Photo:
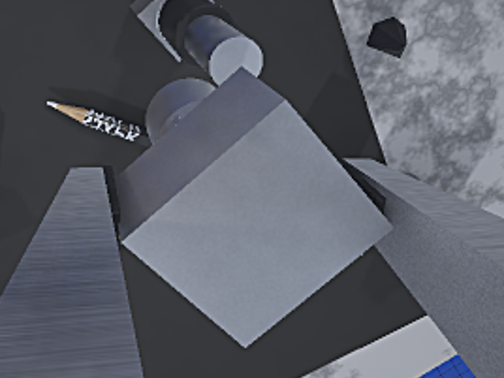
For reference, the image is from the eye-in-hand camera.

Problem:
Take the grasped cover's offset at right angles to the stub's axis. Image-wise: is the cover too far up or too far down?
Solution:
Too far down
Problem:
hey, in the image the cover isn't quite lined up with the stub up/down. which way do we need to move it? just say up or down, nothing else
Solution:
up
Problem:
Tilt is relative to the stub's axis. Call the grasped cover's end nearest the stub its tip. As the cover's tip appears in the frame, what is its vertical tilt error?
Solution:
Tip tilted down
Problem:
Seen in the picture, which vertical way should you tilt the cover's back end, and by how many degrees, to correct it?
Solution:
Down, 2°
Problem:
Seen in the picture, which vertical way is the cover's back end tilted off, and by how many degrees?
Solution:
Up, 2°
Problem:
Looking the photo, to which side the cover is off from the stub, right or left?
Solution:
Left
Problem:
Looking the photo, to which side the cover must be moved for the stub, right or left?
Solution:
Right
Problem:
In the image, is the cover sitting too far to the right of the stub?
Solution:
No
